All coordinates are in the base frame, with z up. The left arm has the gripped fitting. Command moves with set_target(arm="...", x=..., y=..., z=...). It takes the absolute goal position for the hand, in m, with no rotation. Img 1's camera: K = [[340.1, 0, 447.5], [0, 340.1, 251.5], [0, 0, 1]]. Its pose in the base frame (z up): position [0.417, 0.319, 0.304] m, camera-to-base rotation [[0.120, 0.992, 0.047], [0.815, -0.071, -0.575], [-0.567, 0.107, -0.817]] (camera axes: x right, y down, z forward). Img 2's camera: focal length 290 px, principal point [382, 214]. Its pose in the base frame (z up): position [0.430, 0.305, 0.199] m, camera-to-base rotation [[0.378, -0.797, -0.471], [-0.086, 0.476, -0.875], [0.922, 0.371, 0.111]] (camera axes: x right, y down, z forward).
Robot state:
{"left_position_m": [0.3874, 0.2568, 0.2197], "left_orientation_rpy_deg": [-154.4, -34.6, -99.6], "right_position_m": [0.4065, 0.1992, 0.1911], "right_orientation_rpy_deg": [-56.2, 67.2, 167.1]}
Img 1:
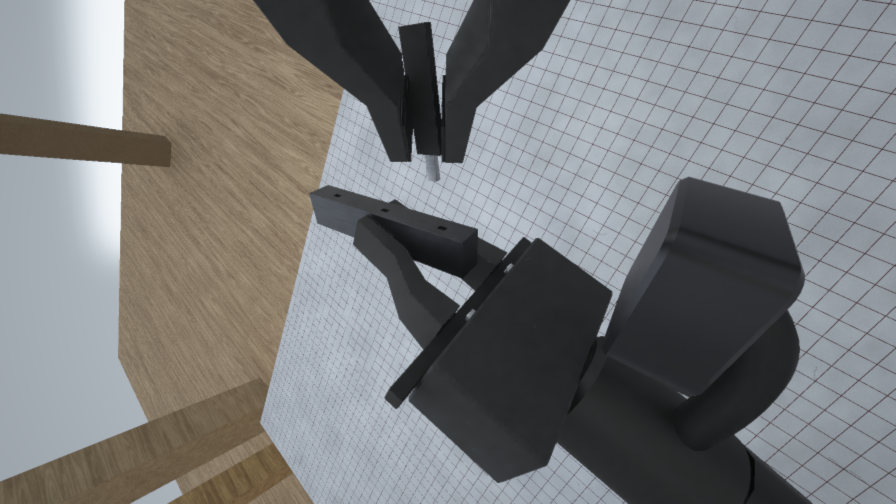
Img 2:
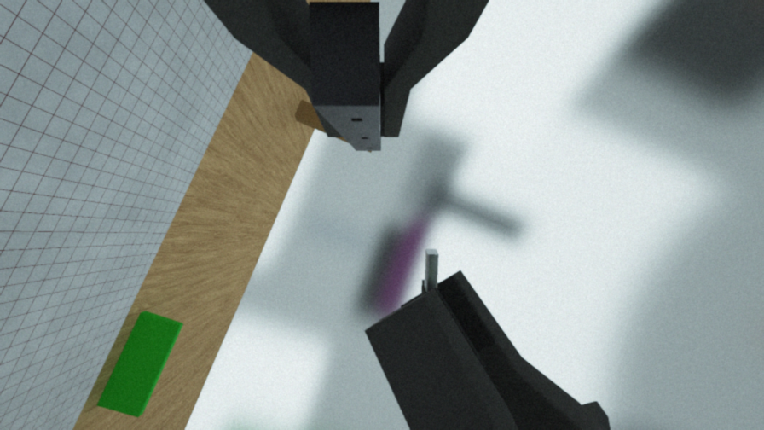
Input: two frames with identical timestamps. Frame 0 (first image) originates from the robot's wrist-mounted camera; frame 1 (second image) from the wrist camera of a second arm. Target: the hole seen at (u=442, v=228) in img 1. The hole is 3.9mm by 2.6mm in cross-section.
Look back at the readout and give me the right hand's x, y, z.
[0.4065, 0.1992, 0.1911]
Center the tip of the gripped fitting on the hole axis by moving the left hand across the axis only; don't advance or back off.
set_target(arm="left", x=0.3782, y=0.2500, z=0.2056)
